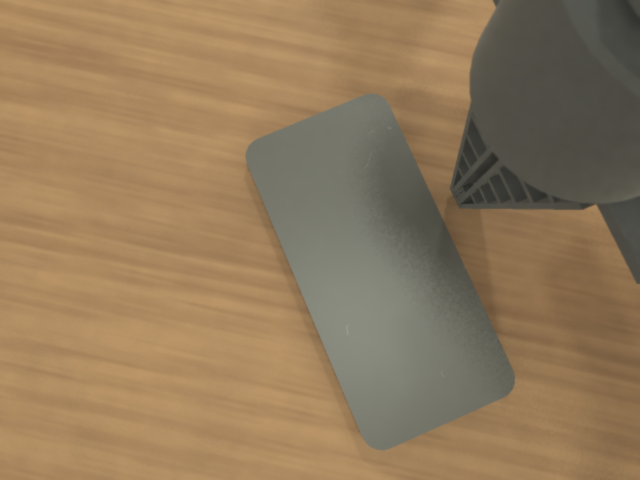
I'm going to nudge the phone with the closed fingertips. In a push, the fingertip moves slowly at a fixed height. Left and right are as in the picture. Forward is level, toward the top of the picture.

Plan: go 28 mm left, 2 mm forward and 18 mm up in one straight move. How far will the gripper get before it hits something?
All the way
